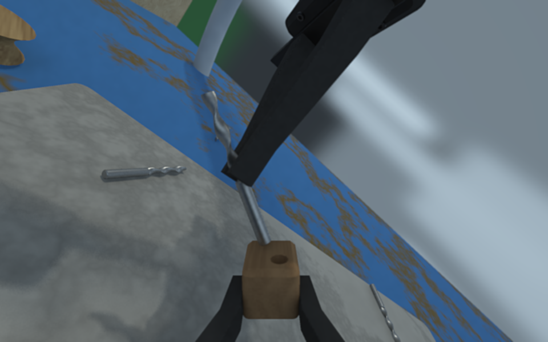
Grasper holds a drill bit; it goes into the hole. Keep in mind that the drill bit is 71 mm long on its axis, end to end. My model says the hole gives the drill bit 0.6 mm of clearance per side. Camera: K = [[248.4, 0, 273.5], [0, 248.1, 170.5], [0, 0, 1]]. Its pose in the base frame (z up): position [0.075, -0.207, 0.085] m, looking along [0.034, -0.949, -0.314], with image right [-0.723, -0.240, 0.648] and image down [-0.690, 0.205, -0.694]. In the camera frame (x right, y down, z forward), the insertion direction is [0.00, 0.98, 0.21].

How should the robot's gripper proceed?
Swing the drill bit's tail end 19 deg to the right, pivoting on its leading end. Move the drill bit 6.1 mm to the right and 11.2 mm toward the viewer. Then slide it straight in.
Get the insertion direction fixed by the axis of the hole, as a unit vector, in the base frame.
[-0.67, 0.00, -0.74]
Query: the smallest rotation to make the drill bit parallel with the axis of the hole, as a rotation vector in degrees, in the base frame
[3, -19, -2]
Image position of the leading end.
[265, 242]
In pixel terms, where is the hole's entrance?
[279, 258]
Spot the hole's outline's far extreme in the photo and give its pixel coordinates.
[279, 254]
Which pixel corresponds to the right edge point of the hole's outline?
[287, 258]
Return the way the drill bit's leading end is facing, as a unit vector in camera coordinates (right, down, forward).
[0.33, 0.93, 0.18]
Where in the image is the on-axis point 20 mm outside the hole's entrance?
[279, 214]
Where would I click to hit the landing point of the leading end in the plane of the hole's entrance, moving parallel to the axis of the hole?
[265, 245]
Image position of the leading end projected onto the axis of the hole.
[279, 255]
